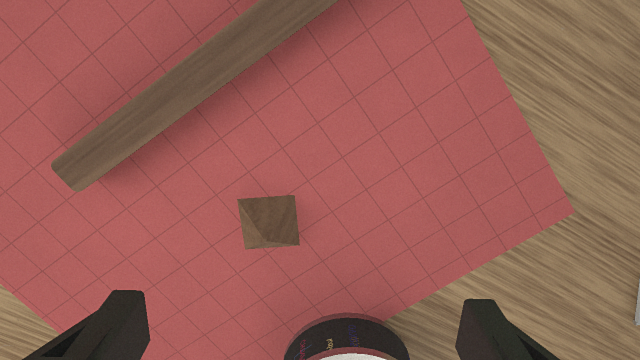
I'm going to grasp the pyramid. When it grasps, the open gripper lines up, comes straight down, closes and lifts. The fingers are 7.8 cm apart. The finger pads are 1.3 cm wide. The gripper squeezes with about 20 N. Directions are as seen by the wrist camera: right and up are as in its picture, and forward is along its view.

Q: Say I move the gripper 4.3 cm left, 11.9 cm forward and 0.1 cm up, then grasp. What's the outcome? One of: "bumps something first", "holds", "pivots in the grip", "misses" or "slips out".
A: slips out

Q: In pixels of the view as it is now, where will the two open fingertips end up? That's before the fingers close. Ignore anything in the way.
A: [161, 240] and [305, 244]

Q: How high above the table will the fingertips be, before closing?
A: 1.9 cm

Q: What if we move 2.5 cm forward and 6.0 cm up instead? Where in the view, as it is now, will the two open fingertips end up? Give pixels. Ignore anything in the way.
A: [181, 94] and [432, 104]
